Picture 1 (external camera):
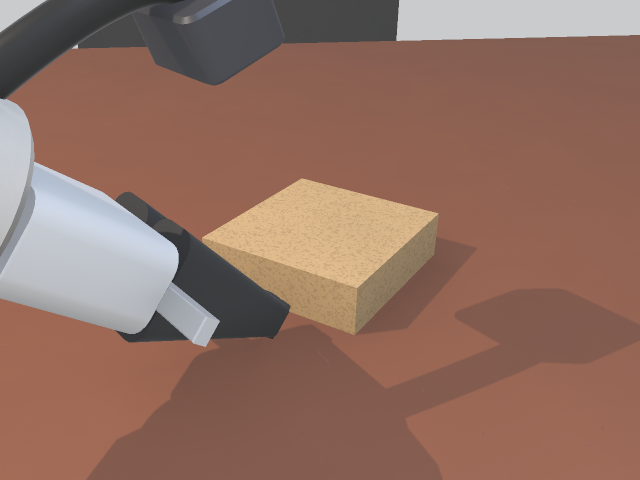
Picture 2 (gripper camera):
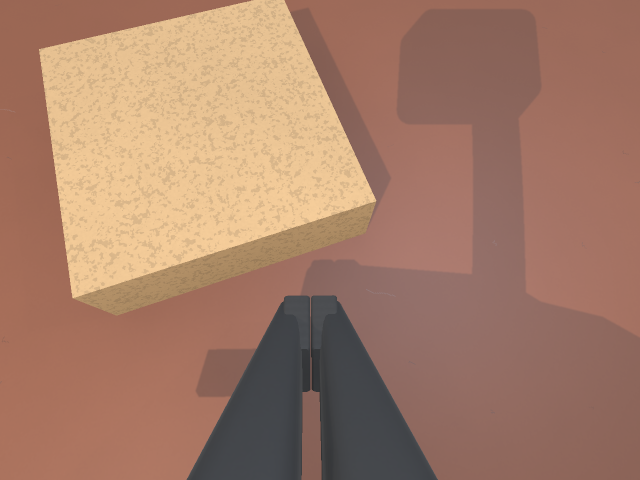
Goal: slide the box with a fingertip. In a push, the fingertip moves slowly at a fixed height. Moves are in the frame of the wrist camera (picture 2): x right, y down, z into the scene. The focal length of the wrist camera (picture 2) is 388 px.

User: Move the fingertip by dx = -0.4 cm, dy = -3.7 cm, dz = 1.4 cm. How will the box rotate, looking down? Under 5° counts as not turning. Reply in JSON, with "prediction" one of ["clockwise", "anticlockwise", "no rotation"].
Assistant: {"prediction": "anticlockwise"}

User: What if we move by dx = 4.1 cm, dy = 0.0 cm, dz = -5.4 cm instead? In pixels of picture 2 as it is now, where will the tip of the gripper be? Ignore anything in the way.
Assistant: (587, 390)
